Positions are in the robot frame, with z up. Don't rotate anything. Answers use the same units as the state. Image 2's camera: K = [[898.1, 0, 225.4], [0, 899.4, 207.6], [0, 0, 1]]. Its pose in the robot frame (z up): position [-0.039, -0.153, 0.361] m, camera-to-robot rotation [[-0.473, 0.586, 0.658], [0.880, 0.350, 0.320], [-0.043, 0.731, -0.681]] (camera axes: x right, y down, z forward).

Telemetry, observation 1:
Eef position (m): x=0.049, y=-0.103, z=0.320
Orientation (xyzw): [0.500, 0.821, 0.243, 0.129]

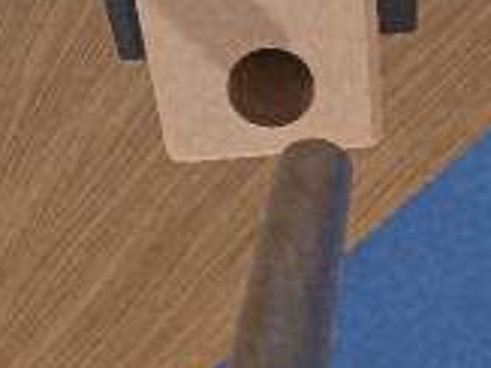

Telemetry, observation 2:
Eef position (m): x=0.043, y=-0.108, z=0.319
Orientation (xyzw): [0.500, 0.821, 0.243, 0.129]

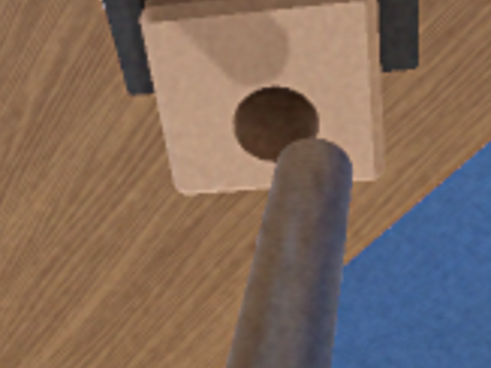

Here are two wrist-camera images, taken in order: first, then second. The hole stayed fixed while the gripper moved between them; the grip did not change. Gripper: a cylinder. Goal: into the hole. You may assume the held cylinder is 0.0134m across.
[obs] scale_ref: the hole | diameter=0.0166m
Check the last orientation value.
[0.500, 0.821, 0.243, 0.129]
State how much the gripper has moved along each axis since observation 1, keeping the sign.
x=-0.006, y=-0.005, z=-0.001
